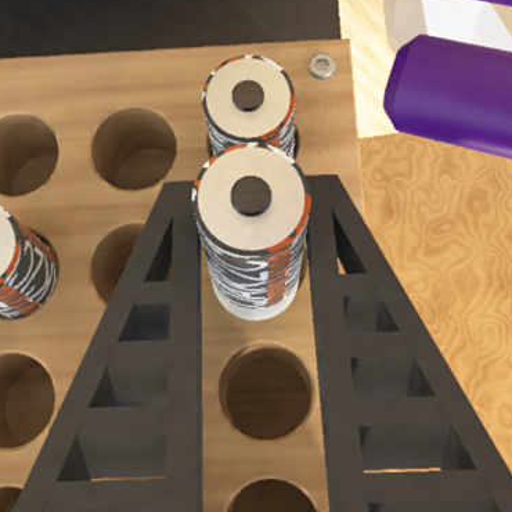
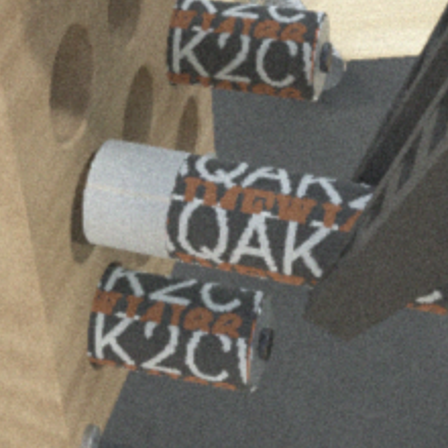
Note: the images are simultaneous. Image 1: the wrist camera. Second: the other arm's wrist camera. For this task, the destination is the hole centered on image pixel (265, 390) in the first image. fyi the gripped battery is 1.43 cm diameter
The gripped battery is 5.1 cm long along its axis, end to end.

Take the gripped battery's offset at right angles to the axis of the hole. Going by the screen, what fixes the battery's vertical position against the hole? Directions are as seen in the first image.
Bring it lower

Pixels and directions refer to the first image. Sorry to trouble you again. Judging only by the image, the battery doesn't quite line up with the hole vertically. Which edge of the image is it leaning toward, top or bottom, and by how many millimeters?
Top, 18.1 mm

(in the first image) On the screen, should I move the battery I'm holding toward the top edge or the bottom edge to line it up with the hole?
bottom

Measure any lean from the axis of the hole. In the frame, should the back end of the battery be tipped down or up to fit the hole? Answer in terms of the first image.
down

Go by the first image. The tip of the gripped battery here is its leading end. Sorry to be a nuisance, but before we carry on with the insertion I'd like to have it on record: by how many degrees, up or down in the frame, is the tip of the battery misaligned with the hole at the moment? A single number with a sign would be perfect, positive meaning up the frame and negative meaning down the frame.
-2°

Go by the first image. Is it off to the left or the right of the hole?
left

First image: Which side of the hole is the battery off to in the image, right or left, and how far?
Left, 1.2 mm

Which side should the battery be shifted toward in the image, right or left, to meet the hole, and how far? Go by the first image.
Right, 1.2 mm
